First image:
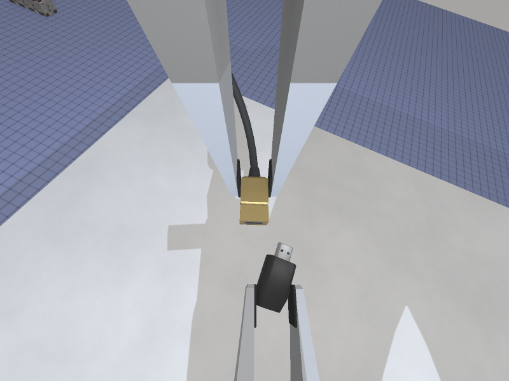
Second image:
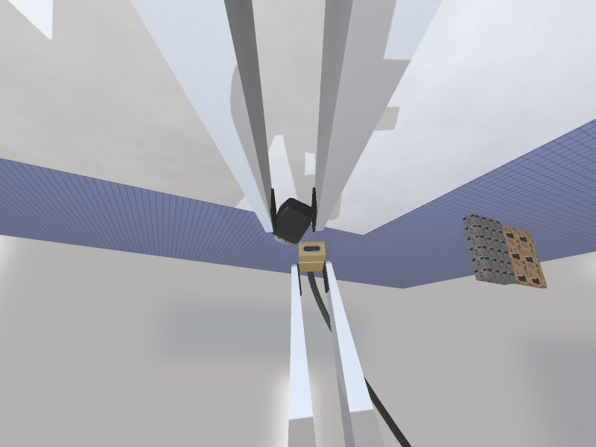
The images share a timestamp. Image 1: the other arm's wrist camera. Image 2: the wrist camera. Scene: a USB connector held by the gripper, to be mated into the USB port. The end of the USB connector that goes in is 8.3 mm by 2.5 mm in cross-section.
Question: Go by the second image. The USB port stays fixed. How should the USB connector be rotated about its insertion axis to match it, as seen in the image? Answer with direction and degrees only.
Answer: counterclockwise 21 degrees
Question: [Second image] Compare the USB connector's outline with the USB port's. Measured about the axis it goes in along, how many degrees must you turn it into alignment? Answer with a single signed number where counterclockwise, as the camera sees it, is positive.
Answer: +21 degrees
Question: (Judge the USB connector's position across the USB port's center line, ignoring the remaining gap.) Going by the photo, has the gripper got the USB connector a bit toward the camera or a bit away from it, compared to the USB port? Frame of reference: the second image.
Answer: A bit toward the camera, 1 mm.
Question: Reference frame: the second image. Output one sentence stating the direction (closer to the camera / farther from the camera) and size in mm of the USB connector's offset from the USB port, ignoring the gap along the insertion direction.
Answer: The USB connector is 1 mm closer to the camera.
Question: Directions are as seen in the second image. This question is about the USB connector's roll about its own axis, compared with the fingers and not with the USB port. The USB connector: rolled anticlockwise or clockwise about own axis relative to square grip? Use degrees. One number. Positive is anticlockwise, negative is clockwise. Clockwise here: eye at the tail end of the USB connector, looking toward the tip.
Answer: -20
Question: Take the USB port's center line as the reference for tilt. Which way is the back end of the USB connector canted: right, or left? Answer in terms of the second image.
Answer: It's canted right.
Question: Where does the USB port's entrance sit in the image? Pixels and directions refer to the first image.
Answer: x=253, y=222
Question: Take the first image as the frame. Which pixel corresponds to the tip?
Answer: x=285, y=245
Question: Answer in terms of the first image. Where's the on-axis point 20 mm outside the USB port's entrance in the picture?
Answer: x=253, y=265
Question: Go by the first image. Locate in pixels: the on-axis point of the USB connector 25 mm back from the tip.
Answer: x=269, y=299
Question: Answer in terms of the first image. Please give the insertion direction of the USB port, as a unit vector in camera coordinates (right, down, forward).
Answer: [0.01, -0.93, 0.36]
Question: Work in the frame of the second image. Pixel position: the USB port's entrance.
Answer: x=311, y=248
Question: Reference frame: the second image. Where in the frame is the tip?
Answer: x=281, y=240
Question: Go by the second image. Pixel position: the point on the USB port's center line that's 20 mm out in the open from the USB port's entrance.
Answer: x=313, y=229
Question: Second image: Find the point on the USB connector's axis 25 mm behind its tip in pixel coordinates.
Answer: x=297, y=212
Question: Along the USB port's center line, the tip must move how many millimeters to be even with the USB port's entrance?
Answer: 11 mm
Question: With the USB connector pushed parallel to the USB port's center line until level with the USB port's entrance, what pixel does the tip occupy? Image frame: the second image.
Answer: x=282, y=250
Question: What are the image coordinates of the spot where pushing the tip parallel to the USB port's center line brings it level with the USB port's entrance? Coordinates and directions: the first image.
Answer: x=285, y=223
